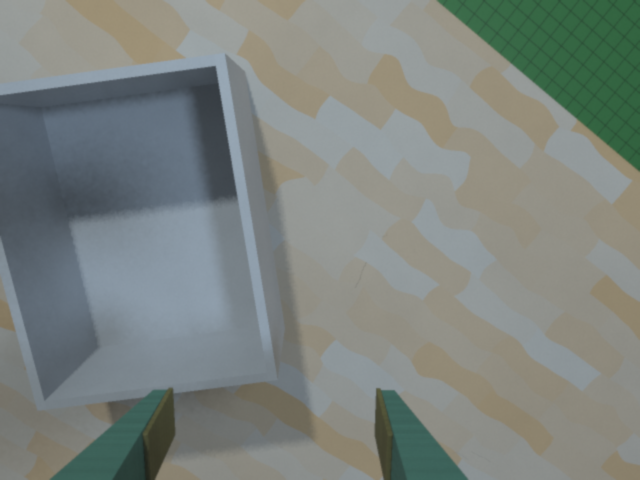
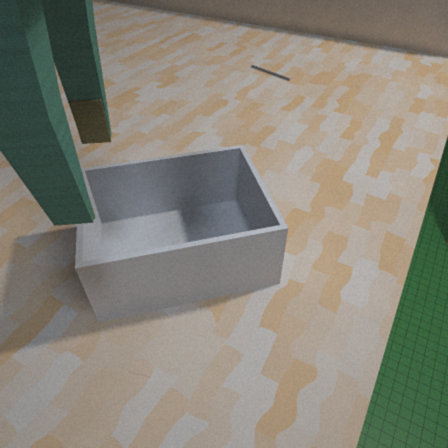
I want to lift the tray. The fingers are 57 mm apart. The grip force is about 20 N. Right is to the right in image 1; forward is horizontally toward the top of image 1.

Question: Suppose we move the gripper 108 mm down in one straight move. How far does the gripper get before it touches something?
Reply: All the way
